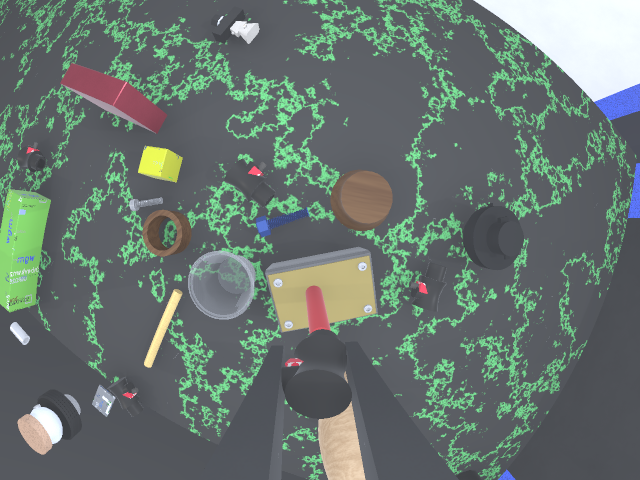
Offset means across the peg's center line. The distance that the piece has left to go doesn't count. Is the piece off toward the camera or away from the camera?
toward the camera
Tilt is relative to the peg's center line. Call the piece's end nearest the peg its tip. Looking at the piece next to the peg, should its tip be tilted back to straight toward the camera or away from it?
Its tip should be tilted back toward the camera.
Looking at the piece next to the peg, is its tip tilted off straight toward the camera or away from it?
Its tip is tilted off away from the camera.
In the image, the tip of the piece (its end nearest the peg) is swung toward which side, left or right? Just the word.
right
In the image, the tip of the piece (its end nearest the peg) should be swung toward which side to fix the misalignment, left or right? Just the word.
left
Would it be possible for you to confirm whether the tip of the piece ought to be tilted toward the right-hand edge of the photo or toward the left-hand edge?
It ought to be tilted toward the left-hand edge.
